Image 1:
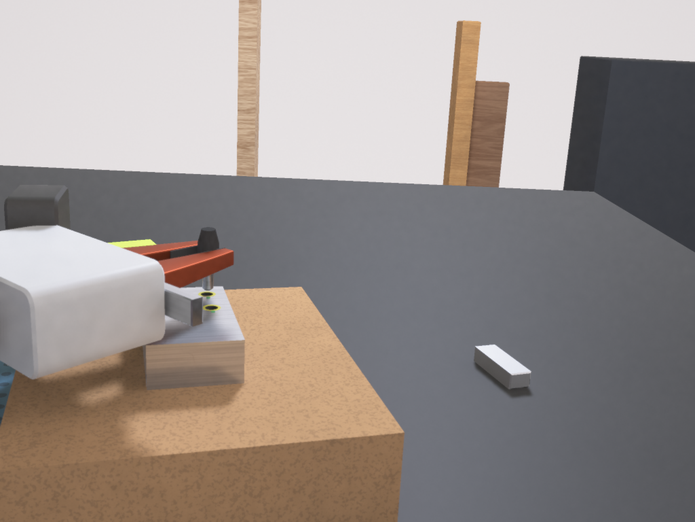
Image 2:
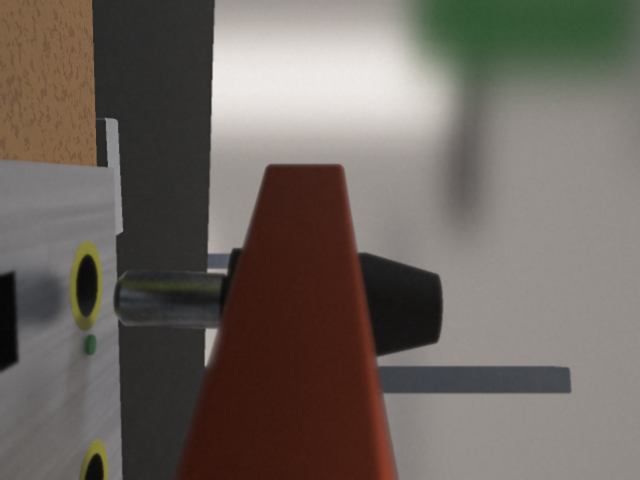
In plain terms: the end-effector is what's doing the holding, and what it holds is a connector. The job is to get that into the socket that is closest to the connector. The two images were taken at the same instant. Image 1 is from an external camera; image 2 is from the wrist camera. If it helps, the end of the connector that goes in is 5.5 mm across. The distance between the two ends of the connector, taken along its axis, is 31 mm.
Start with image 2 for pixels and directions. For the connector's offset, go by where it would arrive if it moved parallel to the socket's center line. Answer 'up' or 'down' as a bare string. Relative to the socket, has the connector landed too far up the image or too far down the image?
down
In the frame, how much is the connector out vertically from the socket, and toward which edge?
1 mm, toward the bottom edge
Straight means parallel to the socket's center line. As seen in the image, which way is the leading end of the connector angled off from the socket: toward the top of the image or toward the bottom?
top
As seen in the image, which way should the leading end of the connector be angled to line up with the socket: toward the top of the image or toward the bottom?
bottom
